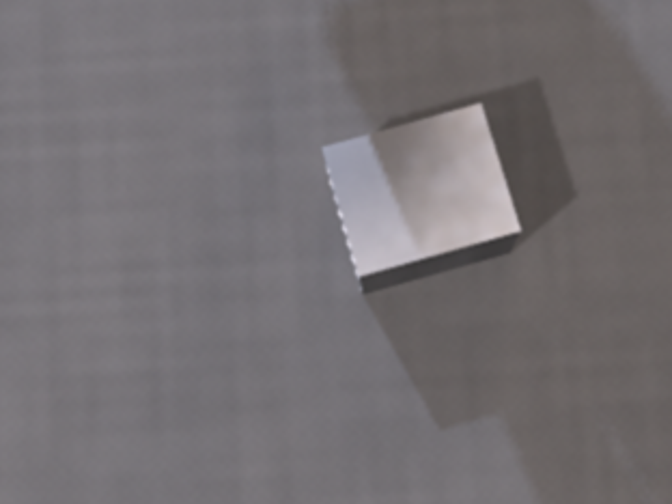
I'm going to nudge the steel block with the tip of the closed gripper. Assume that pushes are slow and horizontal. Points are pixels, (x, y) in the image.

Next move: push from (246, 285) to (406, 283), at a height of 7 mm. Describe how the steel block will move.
It slides, and turns counterclockwise by about 30° (seen from above).
